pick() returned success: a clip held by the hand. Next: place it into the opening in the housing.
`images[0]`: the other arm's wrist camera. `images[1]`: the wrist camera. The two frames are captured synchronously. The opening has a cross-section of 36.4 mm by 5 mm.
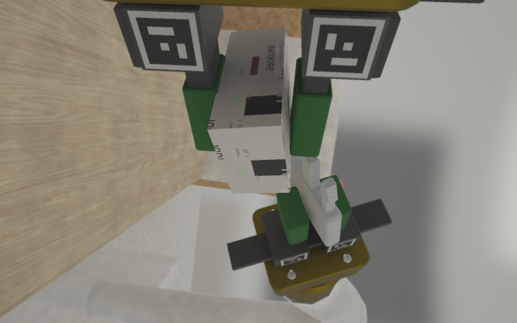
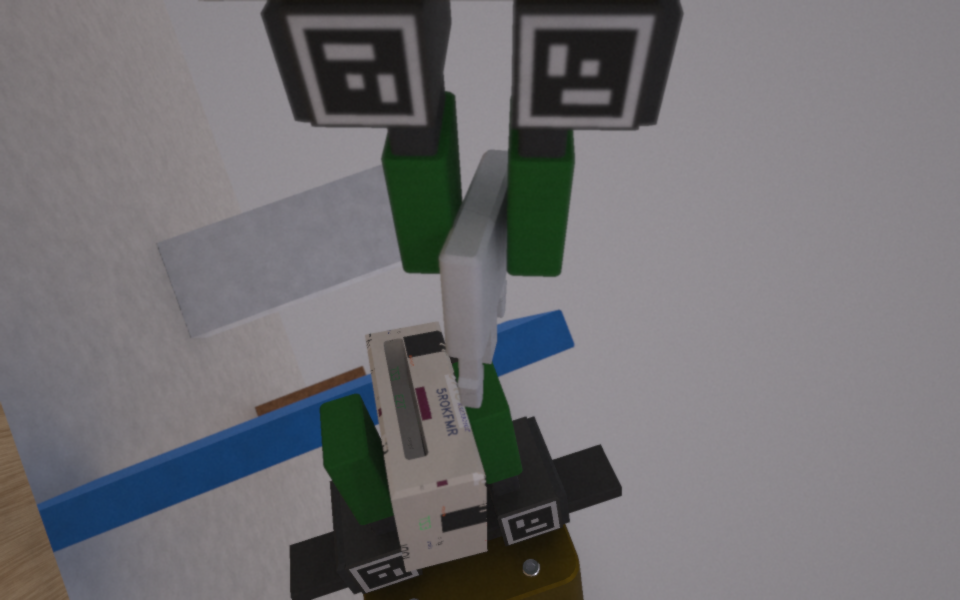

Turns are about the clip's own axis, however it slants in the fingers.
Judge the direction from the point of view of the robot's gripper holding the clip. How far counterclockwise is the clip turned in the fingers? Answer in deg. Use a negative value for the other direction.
-8
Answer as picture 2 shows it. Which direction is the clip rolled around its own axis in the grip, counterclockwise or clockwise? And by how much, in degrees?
8 degrees clockwise
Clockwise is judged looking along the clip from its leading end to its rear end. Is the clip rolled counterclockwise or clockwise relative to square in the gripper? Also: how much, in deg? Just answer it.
8 degrees counterclockwise
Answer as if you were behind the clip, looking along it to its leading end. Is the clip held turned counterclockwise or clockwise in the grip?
clockwise
